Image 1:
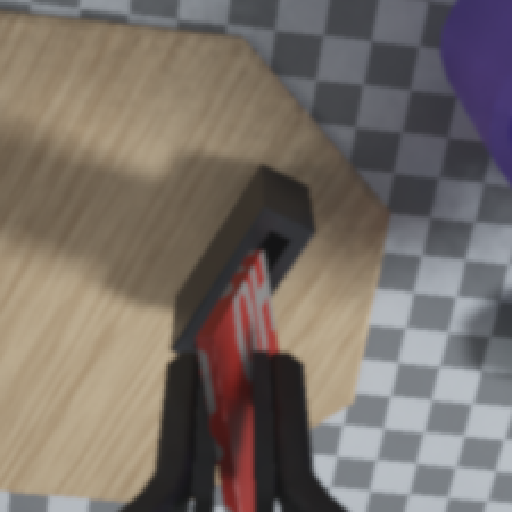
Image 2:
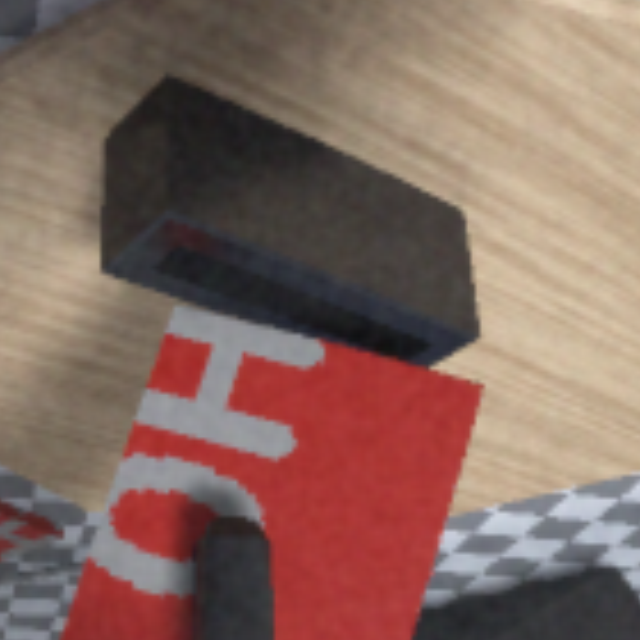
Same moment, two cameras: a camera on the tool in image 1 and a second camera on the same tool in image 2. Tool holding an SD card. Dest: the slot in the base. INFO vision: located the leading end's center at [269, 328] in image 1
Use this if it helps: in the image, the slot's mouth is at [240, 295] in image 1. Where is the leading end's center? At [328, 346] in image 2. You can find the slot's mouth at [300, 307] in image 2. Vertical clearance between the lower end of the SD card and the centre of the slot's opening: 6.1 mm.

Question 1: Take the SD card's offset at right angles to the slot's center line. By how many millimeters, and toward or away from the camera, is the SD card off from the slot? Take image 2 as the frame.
4.1 mm toward the camera.
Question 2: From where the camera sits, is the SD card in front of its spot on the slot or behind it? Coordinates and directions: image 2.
in front
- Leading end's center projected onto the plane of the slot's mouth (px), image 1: [268, 301]
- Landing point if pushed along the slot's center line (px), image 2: [324, 278]
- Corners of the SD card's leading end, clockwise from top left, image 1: [250, 251], [263, 249], [289, 406], [275, 406]
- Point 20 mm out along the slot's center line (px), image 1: [241, 392]
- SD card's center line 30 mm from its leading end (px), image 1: [224, 432]
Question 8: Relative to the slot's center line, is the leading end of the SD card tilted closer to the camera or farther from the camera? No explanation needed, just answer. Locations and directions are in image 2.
Closer
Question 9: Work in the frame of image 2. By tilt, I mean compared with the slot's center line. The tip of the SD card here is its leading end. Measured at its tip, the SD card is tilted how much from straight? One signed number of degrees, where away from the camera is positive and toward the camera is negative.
-9°
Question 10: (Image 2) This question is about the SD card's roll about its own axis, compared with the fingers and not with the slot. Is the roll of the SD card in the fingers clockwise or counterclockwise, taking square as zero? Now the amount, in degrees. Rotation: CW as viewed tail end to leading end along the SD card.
Counterclockwise, 10°
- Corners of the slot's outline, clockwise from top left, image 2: [150, 269], [178, 244], [434, 344], [404, 363]
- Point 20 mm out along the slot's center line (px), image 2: [312, 538]
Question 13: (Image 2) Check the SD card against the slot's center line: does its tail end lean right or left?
Left
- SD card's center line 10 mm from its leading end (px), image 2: [289, 468]
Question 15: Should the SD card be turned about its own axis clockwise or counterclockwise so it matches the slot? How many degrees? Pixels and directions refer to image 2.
Clockwise, 41°
